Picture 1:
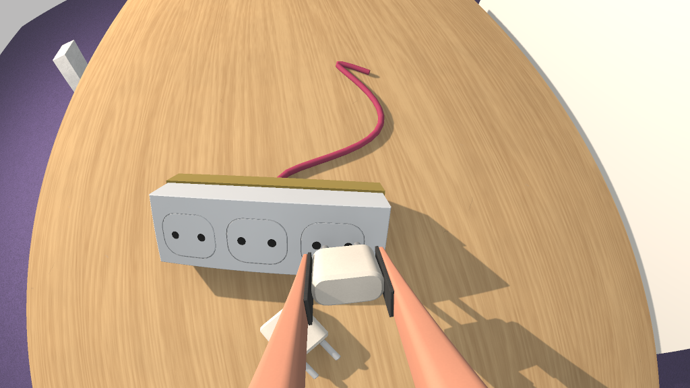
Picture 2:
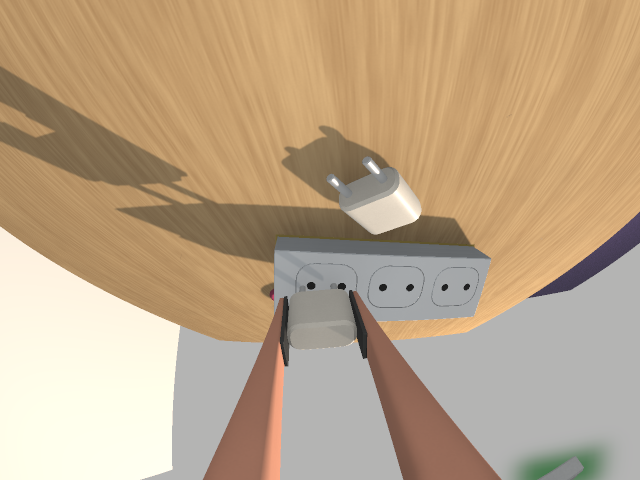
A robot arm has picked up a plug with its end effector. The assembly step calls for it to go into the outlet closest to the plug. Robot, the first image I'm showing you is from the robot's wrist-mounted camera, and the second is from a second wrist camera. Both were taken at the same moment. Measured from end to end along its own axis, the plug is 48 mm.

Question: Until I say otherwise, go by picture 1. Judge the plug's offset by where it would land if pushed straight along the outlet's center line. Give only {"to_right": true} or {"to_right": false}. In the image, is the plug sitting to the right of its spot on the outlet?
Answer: {"to_right": true}
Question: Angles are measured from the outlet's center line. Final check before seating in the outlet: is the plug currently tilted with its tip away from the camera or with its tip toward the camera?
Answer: It is tilted with its tip 3° away from the camera.
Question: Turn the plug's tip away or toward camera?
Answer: toward
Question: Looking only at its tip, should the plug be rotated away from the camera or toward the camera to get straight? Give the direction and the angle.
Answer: Toward the camera, 3°
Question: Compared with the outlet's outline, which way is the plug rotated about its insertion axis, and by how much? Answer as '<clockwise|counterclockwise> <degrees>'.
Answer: counterclockwise 8
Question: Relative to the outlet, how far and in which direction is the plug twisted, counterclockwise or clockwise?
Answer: It's twisted 8° counterclockwise.
